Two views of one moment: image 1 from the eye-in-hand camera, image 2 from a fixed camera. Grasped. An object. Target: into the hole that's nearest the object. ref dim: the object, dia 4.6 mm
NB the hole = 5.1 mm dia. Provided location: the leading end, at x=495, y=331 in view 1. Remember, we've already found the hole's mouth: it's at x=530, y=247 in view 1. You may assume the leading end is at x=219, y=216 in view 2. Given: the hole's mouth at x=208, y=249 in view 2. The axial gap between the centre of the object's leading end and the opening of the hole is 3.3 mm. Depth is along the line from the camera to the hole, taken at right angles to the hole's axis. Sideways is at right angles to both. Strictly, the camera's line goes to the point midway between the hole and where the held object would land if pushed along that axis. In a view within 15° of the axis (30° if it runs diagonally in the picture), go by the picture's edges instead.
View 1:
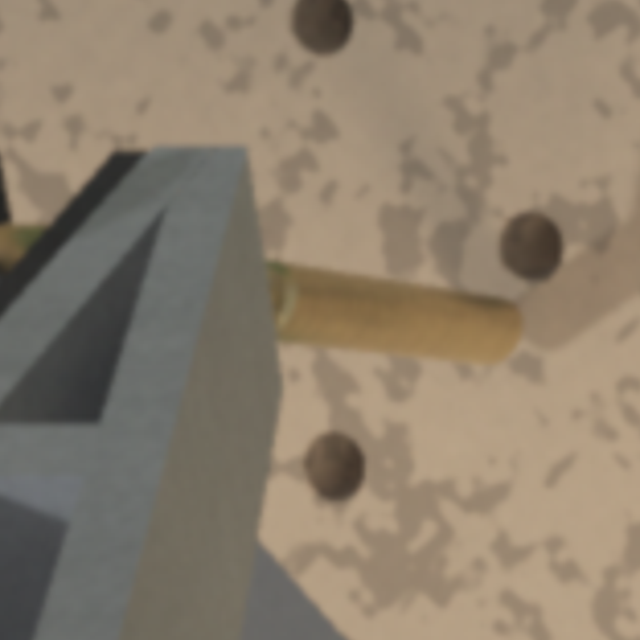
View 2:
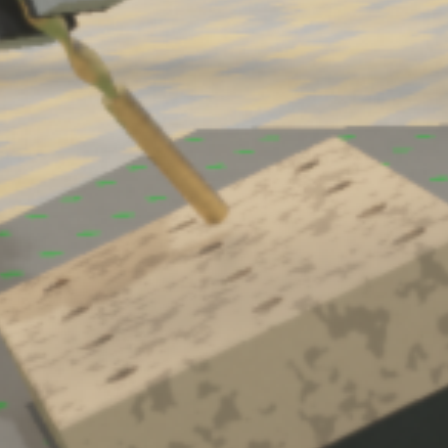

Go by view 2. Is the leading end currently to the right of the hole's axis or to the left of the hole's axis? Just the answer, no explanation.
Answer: right
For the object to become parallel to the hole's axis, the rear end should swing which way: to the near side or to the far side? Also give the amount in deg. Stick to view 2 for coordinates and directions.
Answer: 17 degrees to the far side
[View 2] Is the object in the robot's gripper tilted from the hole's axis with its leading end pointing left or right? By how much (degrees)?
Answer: 14 degrees right
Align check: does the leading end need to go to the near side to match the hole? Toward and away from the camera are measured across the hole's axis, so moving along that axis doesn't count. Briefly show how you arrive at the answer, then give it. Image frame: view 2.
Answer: View 2: leading end at x=219, y=216, hole at x=208, y=249
View 1: leading end at x=495, y=331, hole at x=530, y=247
Let g be the gap along the axis, d the offset away from view 2's camera, and s the offset to the right in view 2
s ≈ 3.8 mm
In view 2 it looks 4.0 mm out along the axis: 0.97 g + 0.23 d = 4.0
In view 1 it looks 3.9 mm across the axis (down is positive): 0.98 d + 0.19 s = 3.9
Solving: g = 3.4 mm, d = 3.2 mm
=> yes
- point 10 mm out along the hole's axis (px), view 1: x=453, y=292
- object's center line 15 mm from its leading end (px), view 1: x=381, y=315
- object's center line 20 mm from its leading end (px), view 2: x=145, y=131
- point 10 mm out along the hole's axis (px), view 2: x=182, y=193
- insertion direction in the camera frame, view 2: [0.36, 0.86, 0.35]
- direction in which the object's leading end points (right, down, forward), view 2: [0.50, 0.61, 0.61]
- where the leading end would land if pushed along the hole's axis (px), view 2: x=227, y=235
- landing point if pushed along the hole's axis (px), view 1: x=520, y=315
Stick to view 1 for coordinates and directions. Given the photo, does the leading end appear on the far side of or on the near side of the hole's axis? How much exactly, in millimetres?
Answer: 3.2 mm to the far side
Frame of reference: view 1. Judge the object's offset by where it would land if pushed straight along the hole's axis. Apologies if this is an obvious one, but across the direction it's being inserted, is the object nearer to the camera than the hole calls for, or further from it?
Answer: further
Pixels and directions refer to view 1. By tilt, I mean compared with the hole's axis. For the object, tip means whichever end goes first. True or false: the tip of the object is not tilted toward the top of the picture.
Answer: True
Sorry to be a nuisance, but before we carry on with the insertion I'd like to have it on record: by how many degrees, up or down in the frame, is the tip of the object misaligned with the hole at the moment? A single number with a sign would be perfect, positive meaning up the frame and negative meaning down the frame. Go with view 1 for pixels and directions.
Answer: -19°
